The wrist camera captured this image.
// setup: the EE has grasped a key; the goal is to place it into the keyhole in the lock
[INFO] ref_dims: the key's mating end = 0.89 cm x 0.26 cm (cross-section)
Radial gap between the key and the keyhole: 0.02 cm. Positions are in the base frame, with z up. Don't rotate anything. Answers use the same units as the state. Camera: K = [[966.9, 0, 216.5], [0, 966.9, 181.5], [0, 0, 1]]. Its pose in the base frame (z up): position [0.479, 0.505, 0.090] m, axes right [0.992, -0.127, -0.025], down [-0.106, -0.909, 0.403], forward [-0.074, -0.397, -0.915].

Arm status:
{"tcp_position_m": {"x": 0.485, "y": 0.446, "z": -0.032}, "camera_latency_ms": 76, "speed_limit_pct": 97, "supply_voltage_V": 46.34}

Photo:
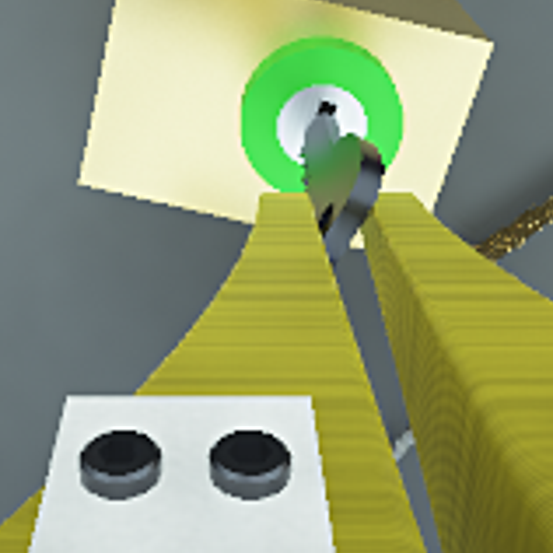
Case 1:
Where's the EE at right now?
{"x": 0.485, "y": 0.446, "z": -0.032}
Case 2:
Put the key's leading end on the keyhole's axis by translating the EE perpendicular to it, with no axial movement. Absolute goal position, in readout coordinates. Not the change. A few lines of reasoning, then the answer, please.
Now at {"x": 0.485, "y": 0.446, "z": -0.032}
Move by {"x": 0.001, "y": 0.000, "z": 0.000}
x: 0.485 + 0.001 = 0.486
y: 0.446 + 0.000 = 0.446
z: -0.032 + 0.000 = -0.032
So: {"x": 0.486, "y": 0.446, "z": -0.032}
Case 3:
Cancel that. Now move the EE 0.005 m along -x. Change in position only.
{"x": -0.005, "y": 0.000, "z": 0.000}
